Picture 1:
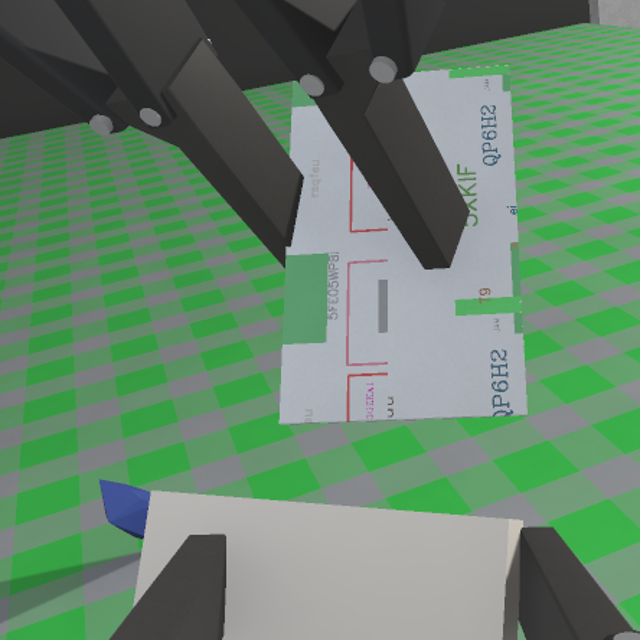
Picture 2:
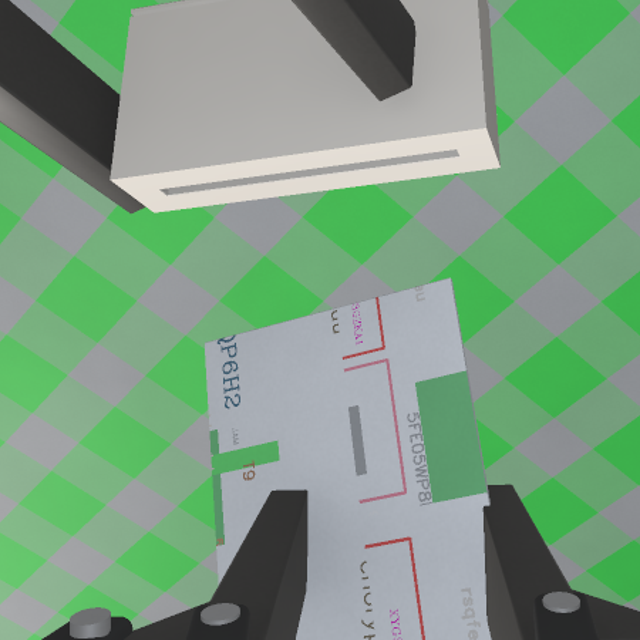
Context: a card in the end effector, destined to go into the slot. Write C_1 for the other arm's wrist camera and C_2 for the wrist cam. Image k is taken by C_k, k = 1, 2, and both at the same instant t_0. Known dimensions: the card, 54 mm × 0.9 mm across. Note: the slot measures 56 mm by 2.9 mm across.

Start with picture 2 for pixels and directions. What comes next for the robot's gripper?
Swing the card's rear end 7° left, pivoting on its leading end. Roll it 8° clockwise, as seen from its rear end. Move the card 3.6 mm left and 23.1 mm closer to the camera. Then guide it straight in.
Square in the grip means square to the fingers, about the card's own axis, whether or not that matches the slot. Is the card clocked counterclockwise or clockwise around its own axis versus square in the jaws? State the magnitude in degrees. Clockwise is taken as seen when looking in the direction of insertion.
counterclockwise, 23°
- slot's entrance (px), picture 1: [335, 505]
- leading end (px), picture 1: [401, 420]
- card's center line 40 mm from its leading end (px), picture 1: [400, 247]
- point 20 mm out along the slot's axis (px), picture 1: [346, 398]
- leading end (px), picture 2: [323, 311]
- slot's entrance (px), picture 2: [307, 173]
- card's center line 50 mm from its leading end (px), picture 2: [354, 583]
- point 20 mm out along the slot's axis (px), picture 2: [304, 278]
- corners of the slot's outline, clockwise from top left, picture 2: [160, 189], [456, 149], [459, 157], [168, 195]
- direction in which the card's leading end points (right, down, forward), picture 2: [-0.16, -0.91, 0.37]
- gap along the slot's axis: 18.8 mm
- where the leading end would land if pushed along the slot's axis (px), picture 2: [325, 223]
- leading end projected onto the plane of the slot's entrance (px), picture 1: [394, 510]
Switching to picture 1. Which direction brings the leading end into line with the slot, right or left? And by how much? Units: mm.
left, 11.7 mm
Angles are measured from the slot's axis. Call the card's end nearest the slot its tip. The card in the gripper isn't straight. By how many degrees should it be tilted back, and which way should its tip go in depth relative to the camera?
5°, tip away from the camera
